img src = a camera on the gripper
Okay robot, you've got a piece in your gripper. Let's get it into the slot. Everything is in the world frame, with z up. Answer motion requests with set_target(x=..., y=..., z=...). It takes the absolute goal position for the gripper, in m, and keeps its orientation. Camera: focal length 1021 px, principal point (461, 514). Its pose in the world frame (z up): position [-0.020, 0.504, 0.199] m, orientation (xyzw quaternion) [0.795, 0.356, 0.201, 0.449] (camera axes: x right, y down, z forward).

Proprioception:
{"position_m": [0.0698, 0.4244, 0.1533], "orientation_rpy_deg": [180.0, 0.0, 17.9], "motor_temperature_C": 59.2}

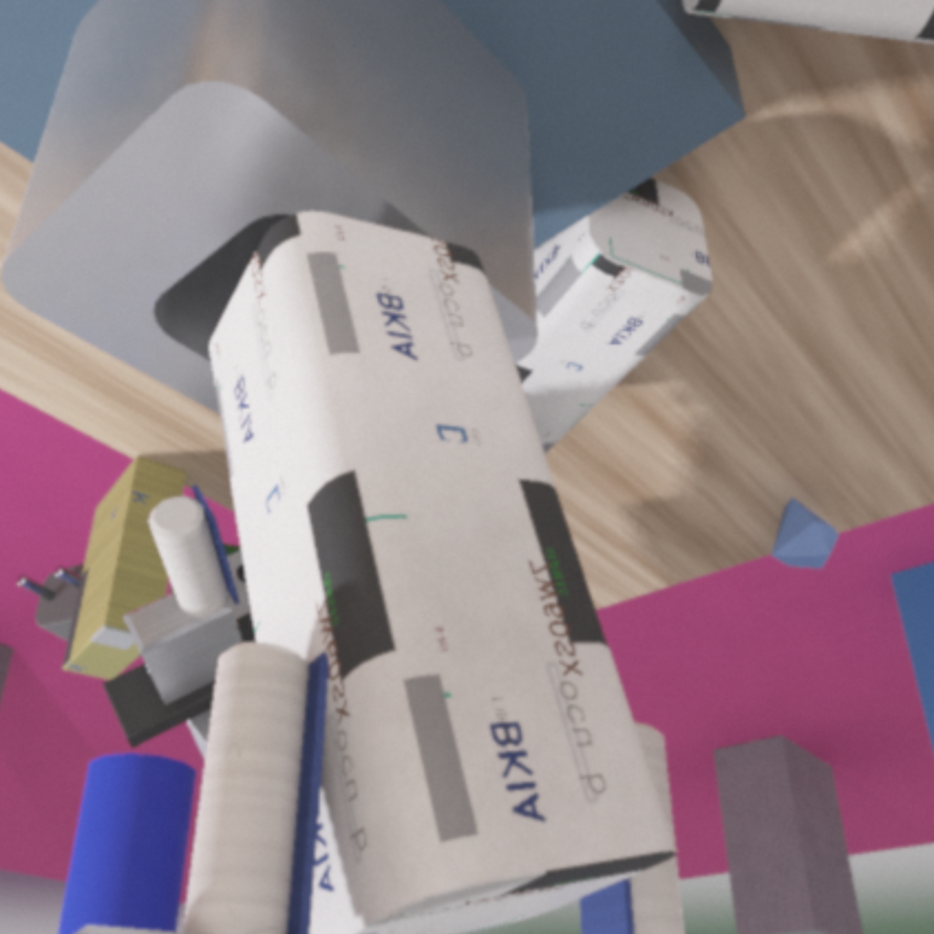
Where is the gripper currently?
[0.0698, 0.4244, 0.1533]

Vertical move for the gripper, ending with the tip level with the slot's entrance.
set_target(x=0.0698, y=0.4244, z=0.1449)
